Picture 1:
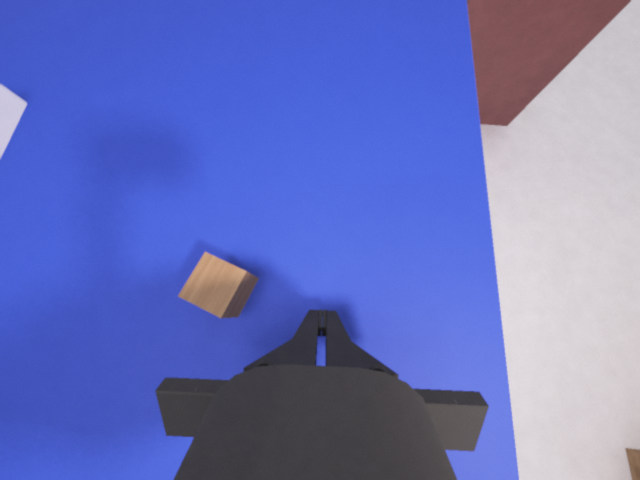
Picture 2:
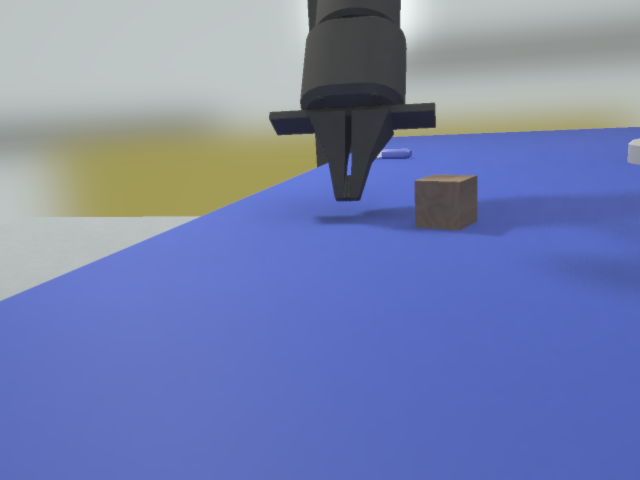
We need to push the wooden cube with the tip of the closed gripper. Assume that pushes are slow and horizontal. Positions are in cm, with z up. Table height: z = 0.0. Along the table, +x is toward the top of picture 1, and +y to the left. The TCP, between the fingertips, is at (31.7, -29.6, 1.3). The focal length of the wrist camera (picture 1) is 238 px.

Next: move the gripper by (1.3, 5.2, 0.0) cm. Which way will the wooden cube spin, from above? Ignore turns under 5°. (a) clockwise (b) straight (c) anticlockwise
b
